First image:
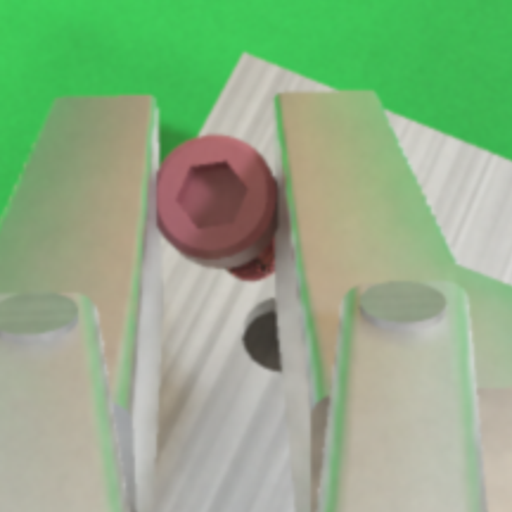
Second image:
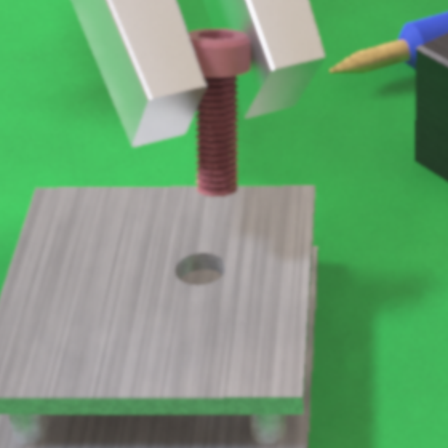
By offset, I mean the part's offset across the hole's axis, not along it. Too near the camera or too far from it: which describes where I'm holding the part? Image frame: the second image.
Too near the camera.
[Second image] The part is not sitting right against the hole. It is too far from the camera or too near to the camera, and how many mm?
Too near to the camera, by 1.0 mm.
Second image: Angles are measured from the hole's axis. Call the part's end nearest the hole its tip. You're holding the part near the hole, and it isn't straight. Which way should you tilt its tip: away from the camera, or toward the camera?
away
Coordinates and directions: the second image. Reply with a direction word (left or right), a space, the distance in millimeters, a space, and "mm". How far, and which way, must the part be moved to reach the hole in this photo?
left 3.6 mm
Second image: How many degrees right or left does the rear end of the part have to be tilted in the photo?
5° left.
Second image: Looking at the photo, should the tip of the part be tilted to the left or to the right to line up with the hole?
To the right.
